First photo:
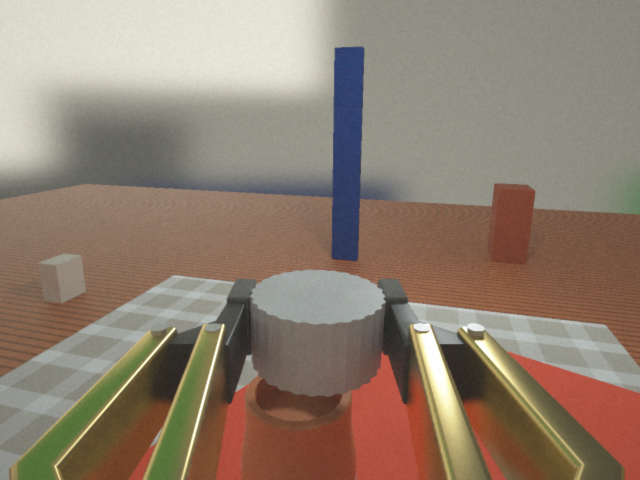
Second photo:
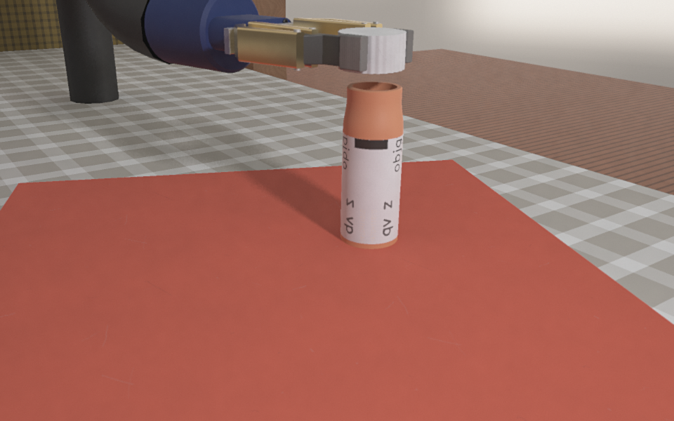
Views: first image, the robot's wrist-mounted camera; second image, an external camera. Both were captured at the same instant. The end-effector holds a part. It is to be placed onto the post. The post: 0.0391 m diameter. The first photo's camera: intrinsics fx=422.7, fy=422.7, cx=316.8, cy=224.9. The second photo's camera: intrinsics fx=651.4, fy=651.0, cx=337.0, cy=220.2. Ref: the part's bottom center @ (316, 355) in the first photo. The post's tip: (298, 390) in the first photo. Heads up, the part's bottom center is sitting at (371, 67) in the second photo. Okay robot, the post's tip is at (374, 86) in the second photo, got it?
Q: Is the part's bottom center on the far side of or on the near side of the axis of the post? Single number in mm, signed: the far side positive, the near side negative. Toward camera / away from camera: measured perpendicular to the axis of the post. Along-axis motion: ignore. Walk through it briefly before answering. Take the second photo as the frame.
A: The second photo: bottom at (371, 67), post at (374, 86)
The first photo: bottom at (316, 355), post at (298, 390)
Let g be the gap along the axis, d the offset away from the second photo's camera, and s the offset to the right in the second photo
s ≈ -2.9 mm
In the second photo it looks 12.4 mm out along the axis: 0.98 g + 0.18 d = 12.4
In the first photo it looks 6.4 mm across the axis (right is positive): -0.84 d - 0.54 s = 6.4
Solving: g = 13.7 mm, d = -5.8 mm
=> -5.8
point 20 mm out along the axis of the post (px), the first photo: (298, 341)
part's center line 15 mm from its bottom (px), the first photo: (317, 317)
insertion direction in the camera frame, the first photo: [0.00, 0.97, 0.25]
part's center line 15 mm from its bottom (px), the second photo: (371, 45)
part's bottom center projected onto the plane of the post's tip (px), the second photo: (370, 87)
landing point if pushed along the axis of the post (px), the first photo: (316, 389)
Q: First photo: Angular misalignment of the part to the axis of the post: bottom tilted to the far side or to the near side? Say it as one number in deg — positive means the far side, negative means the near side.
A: 0
